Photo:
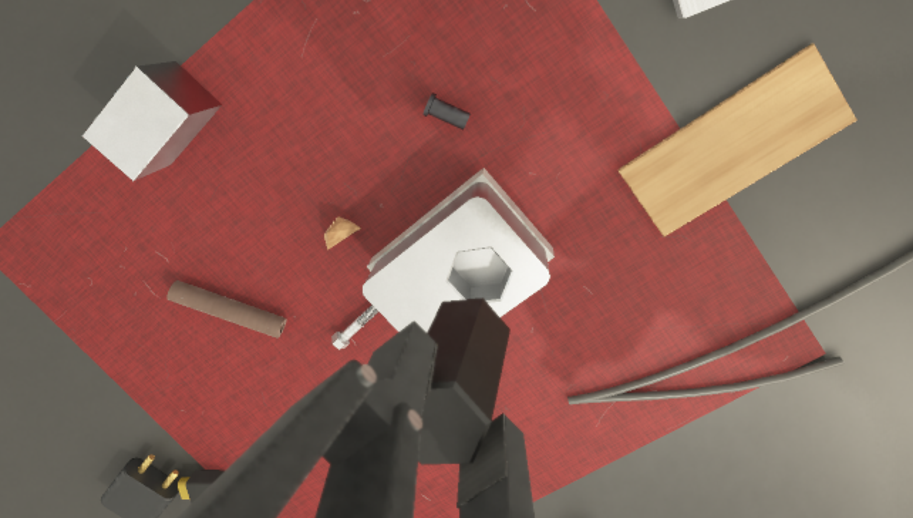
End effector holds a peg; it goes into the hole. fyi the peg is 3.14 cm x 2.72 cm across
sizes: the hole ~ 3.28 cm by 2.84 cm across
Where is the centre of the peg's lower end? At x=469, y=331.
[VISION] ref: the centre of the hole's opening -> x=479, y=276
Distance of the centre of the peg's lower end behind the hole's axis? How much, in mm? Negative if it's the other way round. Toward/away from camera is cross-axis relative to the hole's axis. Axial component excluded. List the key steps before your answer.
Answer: Leading end at x=469, y=331, hole at x=479, y=276
Gap along the axis ≈ 70.8 mm
Pushed straight in, it lands at x=480, y=254
Its miss has a component of 22.5 px toward the viewer
Scale that way ≈ 1.82 px/mm
Offset = 22.5 / 1.82 = 12.4 mm
Answer: -12.4
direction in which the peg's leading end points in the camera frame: [0.17, -0.28, 0.95]
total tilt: 6°
